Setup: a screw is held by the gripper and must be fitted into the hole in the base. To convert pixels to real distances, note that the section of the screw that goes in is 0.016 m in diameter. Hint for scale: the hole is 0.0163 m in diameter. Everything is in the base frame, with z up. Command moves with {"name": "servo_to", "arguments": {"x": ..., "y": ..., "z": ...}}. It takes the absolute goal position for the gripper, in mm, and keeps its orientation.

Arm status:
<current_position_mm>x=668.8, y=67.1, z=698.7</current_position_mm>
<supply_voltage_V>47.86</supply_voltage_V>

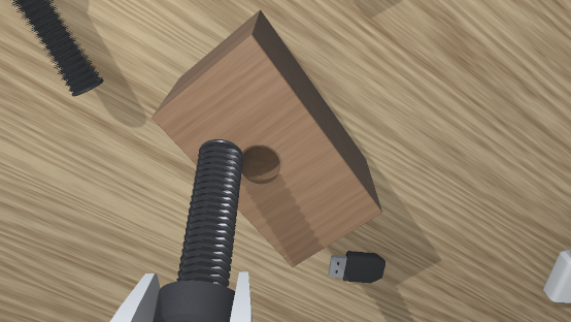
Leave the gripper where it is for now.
{"name": "servo_to", "arguments": {"x": 668.8, "y": 67.1, "z": 698.7}}
